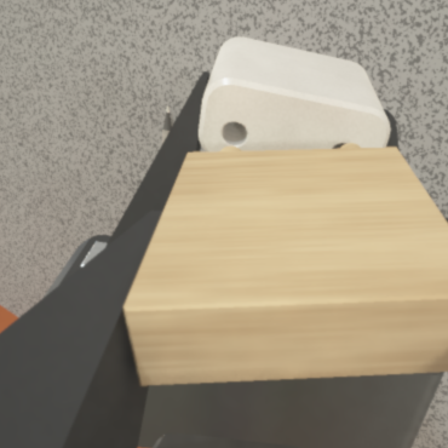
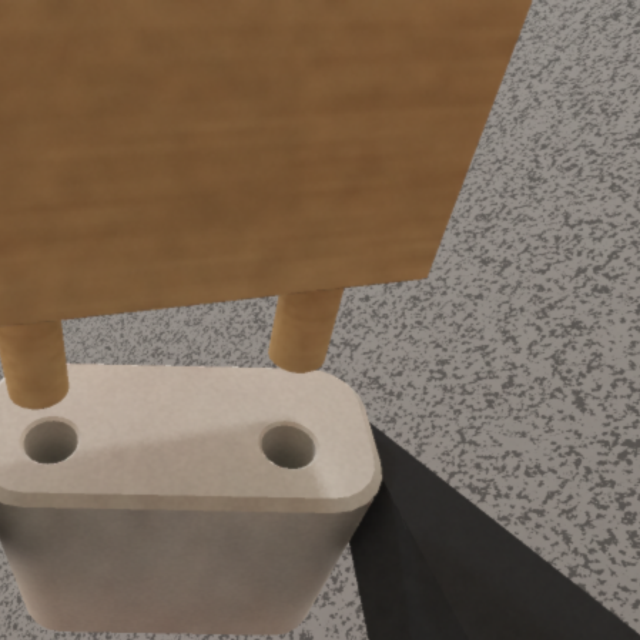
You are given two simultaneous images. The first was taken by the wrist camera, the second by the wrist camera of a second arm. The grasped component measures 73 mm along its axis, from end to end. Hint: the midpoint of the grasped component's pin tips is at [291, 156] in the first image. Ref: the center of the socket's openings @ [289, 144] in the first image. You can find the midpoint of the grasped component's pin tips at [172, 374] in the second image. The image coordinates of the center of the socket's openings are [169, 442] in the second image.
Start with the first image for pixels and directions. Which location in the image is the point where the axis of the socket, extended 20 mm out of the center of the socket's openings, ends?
[290, 178]
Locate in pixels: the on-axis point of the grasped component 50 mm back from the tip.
[302, 254]
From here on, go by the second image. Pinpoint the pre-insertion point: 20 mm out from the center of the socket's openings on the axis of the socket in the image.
[176, 328]
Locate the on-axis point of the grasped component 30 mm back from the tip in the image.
[183, 103]
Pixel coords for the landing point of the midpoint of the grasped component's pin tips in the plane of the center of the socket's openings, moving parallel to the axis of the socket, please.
[169, 430]
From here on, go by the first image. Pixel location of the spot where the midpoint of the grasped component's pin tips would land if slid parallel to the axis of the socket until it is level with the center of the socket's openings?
[290, 138]
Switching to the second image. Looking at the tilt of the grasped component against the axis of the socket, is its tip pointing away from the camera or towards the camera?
Towards
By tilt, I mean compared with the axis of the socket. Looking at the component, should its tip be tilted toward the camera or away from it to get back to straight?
away
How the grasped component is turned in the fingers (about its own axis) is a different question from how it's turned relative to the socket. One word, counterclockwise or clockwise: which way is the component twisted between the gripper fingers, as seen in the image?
counterclockwise
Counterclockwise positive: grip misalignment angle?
+2°
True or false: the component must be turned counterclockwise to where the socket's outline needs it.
False
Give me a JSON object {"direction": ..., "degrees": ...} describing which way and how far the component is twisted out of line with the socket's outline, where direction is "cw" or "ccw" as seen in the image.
{"direction": "ccw", "degrees": 13}
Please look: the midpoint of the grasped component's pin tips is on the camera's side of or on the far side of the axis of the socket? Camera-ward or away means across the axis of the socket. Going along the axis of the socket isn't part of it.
Far side
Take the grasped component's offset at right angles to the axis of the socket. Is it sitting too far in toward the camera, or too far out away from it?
Too far out away from it
